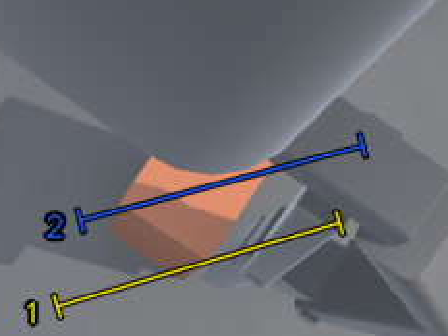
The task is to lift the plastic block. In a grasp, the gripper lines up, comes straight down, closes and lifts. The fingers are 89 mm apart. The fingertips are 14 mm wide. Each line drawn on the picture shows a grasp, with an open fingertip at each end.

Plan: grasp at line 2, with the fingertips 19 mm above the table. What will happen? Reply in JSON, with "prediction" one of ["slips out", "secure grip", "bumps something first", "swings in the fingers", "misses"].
{"prediction": "secure grip"}
